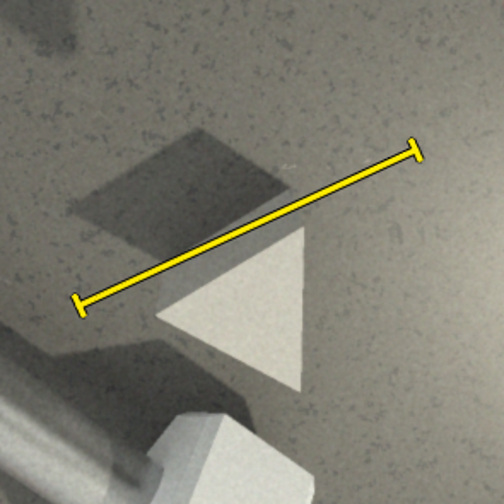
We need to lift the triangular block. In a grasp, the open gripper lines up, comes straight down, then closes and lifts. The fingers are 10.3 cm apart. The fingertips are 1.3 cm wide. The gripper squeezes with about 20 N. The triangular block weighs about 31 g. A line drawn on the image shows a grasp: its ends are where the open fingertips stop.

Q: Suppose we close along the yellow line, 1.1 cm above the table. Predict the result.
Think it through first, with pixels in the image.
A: Open fingertips: (79, 305) and (415, 150)
Way in: clear.
The fingers overlap it by 3.4 cm from their tips.
Width at the pads: 4.2 cm
Once gripped, the pads press on it head-on.
Weight: about 31 g
Center of mass: (250, 284), 1.1 cm horizontally from the middle of where it's gripped
The pads can hold that.
Answer: It's held firmly, and lifts cleanly.
